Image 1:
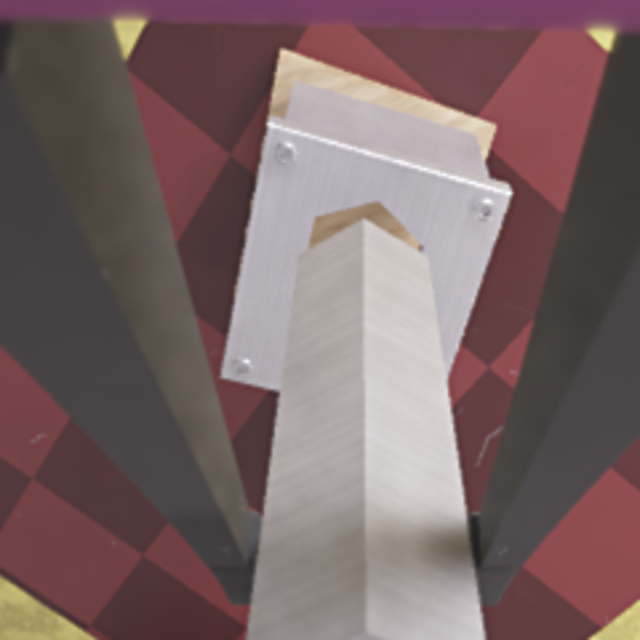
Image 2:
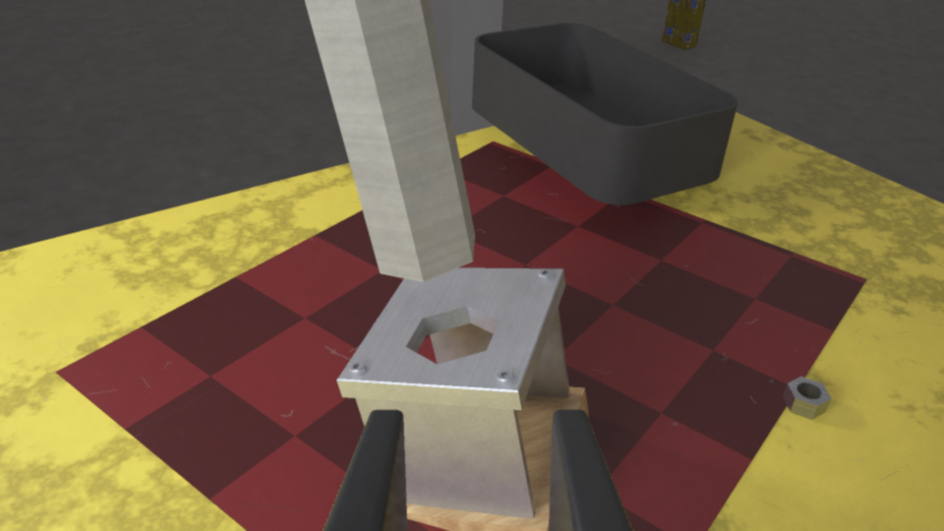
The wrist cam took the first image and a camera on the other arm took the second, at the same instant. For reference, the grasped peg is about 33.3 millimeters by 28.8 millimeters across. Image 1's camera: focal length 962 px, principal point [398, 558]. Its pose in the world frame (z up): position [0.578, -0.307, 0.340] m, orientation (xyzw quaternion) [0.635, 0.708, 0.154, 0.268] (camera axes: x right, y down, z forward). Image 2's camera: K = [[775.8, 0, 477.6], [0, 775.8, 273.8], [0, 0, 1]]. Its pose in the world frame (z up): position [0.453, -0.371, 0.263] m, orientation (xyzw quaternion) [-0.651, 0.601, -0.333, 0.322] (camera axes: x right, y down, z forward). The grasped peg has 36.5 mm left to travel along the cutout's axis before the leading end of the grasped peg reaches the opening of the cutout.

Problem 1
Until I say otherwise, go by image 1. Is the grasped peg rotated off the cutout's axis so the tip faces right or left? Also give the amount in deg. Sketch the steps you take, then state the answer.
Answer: Tip at [363, 291]
50 mm back along its center line: [364, 397]
If it were straight, that would be at [363, 397]
The difference has a component of 0.8 px right
At about 5.32 px/mm, that's 0.8 / 5.32 = 0.2 mm
Its rear end leans asin(0.2 / 50) = 0° that way
So: 0°

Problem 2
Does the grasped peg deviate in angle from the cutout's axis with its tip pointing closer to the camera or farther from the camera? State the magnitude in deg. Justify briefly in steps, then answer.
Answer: If it were straight, the grasped peg would be seen about 23° from end-on
It's seen about 23° from end-on
Its rear end leans 23 - 23 = 0°
So: 0°

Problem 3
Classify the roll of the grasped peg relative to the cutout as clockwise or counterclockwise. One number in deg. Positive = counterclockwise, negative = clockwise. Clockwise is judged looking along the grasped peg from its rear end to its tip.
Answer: +15

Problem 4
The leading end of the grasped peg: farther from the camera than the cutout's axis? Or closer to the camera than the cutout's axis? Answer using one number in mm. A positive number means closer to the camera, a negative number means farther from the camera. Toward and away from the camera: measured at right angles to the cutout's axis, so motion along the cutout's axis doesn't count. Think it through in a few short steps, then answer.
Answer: Image 1: tip at [363, 291], cutout at [361, 262]
Image 2: tip at [428, 253], cutout at [452, 333]
Let g be the gap along the axis, d the offset away from image 1's camera, and s the offset to the right in image 1
s ≈ 0.5 mm
In image 1 it looks 6.3 mm out along the axis: 0.36 g + 0.93 d = 6.3
In image 2 it looks 26.1 mm out along the axis: 0.82 g + 0.56 d + 0.11 s = 26.1
Solving: g = 36.9 mm, d = -7.5 mm
So: +7.5
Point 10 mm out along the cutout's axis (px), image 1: [361, 277]
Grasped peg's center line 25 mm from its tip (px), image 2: [411, 181]
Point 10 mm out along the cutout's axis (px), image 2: [447, 310]
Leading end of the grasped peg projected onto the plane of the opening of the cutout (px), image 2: [450, 346]
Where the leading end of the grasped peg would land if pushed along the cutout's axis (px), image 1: [363, 235]
